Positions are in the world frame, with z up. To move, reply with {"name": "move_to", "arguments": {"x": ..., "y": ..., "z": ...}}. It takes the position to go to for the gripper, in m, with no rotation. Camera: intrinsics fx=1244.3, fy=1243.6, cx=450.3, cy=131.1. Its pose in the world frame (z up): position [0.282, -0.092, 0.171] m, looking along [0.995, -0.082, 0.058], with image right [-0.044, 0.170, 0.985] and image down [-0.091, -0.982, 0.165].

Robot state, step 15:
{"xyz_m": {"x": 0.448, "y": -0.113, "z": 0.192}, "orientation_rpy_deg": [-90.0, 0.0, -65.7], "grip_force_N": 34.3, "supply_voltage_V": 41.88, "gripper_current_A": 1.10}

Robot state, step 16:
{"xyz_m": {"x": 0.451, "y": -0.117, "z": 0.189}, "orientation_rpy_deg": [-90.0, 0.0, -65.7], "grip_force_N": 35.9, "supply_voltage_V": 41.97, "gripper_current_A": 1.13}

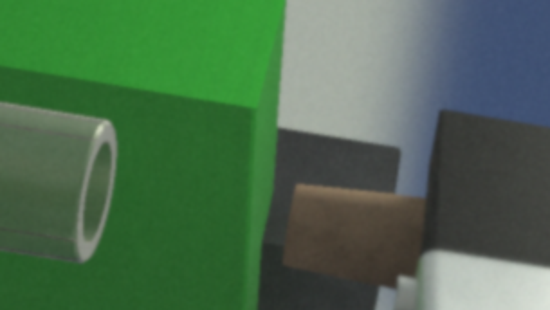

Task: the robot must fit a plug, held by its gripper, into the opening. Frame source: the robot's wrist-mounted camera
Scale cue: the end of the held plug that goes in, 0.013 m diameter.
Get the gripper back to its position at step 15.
{"name": "move_to", "arguments": {"x": 0.448, "y": -0.113, "z": 0.192}}

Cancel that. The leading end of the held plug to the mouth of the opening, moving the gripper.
{"name": "move_to", "arguments": {"x": 0.451, "y": -0.117, "z": 0.164}}

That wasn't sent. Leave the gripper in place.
{"name": "move_to", "arguments": {"x": 0.451, "y": -0.117, "z": 0.189}}
